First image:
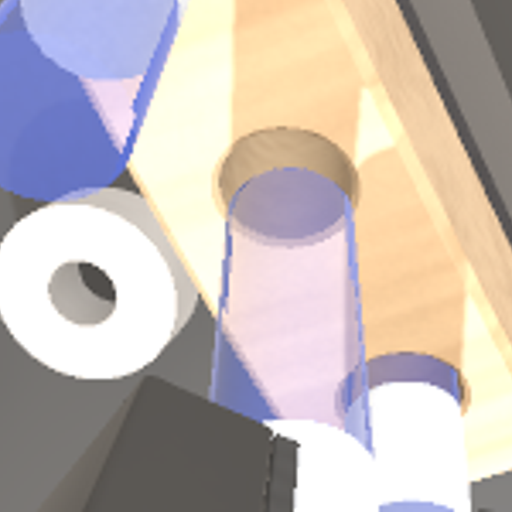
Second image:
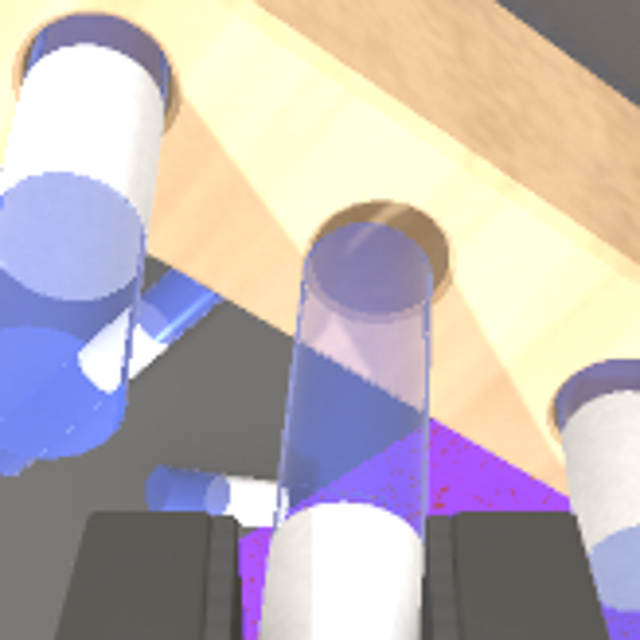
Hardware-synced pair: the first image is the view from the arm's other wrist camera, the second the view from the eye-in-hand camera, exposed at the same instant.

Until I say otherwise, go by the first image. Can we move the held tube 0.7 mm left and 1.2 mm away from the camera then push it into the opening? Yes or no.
No. That move goes the wrong way. Swing the held tube's back end 3 deg left, pivoting on its tip. Shift the held tube 0.7 mm left and 1.2 mm towards the camera. Then slide it straight in.
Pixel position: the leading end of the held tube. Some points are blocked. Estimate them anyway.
x=290, y=213
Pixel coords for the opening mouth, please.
x=285, y=189
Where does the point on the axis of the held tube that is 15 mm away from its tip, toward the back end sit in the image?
x=289, y=316
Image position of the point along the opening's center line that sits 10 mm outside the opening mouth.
x=277, y=250
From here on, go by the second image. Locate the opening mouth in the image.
x=380, y=263
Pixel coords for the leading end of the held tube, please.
x=368, y=270
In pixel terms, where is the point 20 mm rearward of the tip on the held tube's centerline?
x=356, y=432
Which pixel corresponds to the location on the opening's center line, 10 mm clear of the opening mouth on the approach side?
x=382, y=338
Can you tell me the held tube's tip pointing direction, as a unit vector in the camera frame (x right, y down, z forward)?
[0.06, -0.72, 0.70]
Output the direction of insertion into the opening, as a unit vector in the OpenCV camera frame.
[0.00, -0.71, 0.70]
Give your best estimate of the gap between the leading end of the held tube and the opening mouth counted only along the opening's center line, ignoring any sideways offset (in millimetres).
2.1
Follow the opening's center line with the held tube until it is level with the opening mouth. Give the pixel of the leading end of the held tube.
x=367, y=256
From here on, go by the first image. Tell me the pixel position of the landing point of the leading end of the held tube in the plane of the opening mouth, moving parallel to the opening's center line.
x=291, y=201
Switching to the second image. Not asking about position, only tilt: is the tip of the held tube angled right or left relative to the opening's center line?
right
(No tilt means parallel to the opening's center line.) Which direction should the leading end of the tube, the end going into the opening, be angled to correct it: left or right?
left
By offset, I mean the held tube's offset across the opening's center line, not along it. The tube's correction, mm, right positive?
1.0 mm
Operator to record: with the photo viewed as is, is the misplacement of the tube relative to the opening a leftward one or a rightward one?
Leftward
